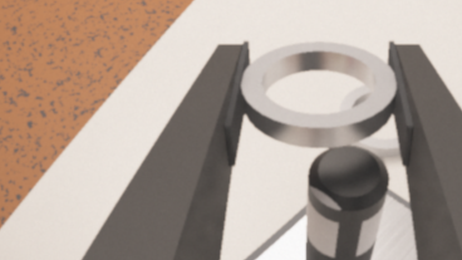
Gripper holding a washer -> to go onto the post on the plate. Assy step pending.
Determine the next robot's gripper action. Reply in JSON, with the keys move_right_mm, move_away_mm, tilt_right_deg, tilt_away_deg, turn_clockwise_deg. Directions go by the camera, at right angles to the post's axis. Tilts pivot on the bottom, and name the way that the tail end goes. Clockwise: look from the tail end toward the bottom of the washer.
{"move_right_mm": 7.2, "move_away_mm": -13.8, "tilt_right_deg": 3, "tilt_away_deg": -12, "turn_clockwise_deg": 0}

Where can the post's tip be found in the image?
(349, 171)

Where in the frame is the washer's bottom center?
(318, 100)

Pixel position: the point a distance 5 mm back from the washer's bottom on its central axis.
(318, 80)

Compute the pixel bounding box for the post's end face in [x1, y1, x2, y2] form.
[318, 146, 380, 196]

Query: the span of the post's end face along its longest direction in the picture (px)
62 px

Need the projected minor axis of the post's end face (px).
50 px

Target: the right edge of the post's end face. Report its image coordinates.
(380, 173)

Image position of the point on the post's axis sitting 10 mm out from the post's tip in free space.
(353, 138)

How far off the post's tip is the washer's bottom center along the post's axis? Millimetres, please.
4.5 mm

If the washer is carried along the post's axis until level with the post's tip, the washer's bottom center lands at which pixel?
(318, 115)
